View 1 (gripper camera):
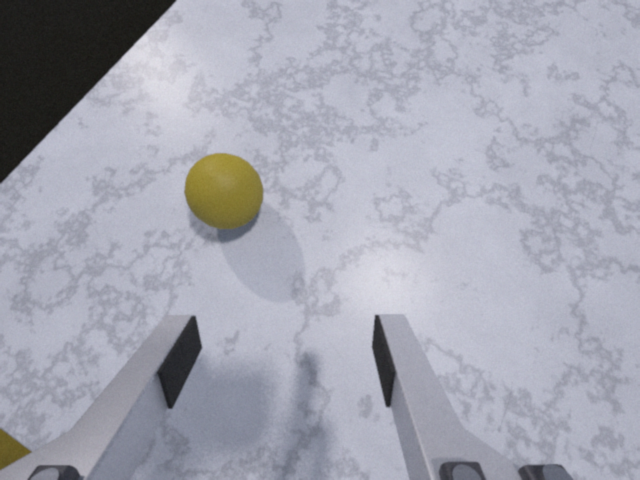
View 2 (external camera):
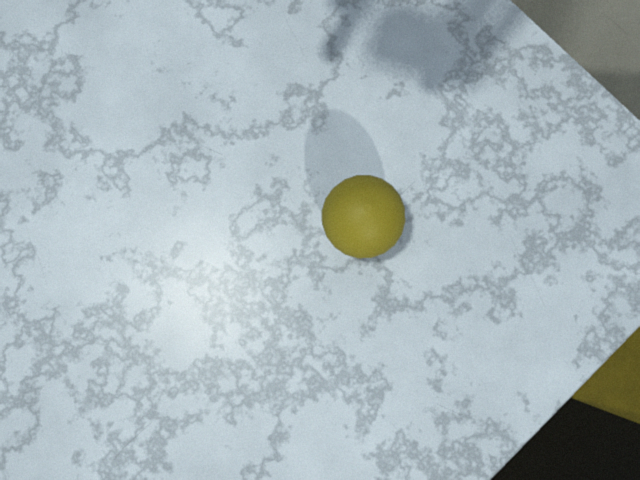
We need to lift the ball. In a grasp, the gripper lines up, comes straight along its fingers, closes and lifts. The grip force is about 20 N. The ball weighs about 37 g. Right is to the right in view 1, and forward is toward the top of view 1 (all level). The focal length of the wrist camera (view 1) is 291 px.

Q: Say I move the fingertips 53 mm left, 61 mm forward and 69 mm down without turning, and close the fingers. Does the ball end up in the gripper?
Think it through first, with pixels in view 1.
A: Open fingertips: [167, 224] and [260, 224]
Their height above the table: 32 mm
Way in: clear.
The fingers overlap it by 1 mm from their tips.
They only catch its edge, so the first finger pushes it aside.
Answer: No.
